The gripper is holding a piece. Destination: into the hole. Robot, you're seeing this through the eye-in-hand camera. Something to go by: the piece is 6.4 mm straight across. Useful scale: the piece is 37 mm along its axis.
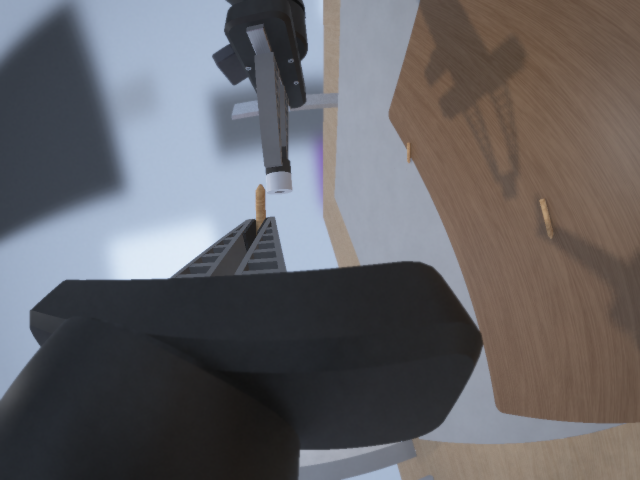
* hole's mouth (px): [279, 191]
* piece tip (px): [260, 184]
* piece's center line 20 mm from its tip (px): [260, 215]
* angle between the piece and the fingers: 66°
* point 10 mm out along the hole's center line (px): [280, 204]
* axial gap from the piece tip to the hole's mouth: 0.6 mm
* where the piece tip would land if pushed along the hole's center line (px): [260, 183]
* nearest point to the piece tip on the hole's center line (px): [279, 192]

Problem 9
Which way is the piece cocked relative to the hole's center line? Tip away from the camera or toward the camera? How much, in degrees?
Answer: Unclear from this view: probably between 10° toward and 20° away. I'd look again from closer, or from another side.

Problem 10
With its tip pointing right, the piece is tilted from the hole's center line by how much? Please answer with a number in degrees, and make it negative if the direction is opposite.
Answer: 3

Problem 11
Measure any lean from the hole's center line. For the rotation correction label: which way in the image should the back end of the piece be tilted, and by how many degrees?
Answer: Right, 3°

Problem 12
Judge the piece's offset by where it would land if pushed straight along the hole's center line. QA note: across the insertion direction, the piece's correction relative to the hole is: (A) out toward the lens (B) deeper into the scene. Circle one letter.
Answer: B

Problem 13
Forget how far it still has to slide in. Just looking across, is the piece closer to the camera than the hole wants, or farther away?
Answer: closer
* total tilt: 3°
